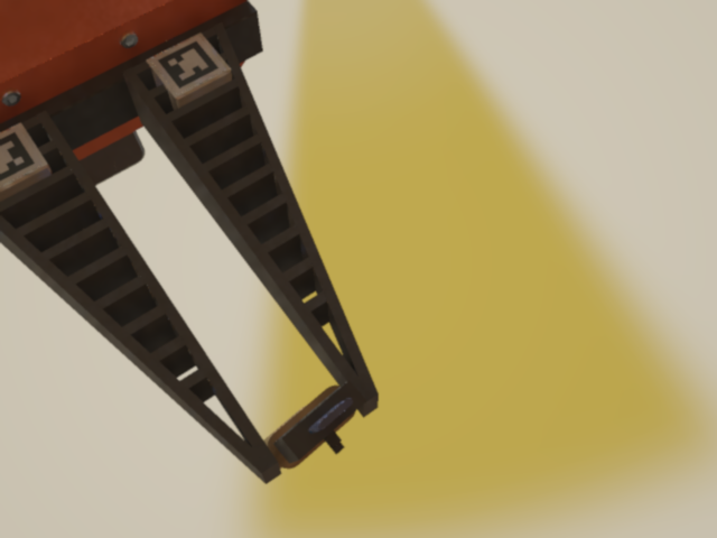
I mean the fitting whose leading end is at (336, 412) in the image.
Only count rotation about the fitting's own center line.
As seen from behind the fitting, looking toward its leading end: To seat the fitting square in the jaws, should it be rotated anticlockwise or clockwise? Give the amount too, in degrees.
Anticlockwise, 7 degrees
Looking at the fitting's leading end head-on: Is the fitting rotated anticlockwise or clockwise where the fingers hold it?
Anticlockwise
